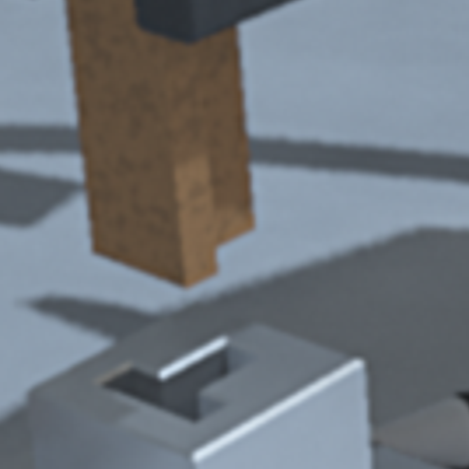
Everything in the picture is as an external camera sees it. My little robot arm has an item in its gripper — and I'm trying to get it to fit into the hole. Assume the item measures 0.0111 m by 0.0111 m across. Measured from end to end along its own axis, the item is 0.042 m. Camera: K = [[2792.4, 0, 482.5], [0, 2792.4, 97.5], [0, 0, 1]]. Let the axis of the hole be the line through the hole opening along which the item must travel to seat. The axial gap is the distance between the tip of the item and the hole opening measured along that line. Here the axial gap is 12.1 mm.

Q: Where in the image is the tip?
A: (189, 246)
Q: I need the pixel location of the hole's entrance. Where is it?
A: (195, 373)
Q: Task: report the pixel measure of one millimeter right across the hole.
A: 12.1
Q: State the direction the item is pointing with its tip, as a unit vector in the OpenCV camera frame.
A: [0.05, 0.92, 0.38]
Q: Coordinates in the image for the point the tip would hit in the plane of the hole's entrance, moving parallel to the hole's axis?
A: (201, 378)
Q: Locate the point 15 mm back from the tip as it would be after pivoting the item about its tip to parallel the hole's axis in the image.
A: (173, 75)
